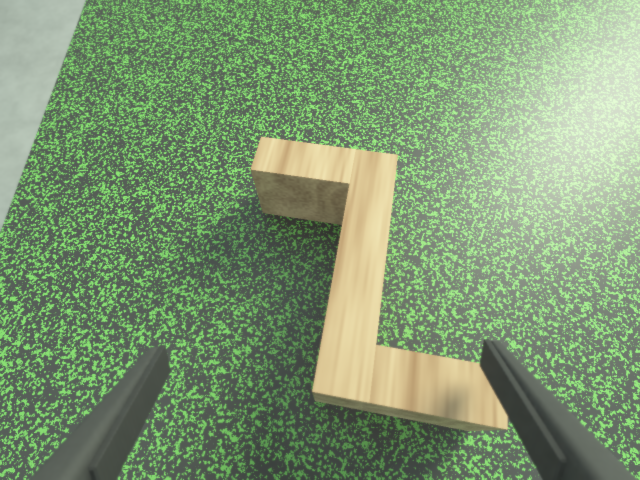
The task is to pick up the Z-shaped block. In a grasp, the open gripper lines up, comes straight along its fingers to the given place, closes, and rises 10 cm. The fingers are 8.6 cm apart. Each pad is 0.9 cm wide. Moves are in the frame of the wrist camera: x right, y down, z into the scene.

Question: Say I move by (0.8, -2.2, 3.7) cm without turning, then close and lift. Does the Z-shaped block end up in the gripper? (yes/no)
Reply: yes

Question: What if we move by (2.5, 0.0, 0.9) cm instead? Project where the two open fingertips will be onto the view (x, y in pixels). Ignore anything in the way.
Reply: (264, 348) and (553, 343)

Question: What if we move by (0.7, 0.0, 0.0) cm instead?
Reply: (194, 357) and (507, 352)
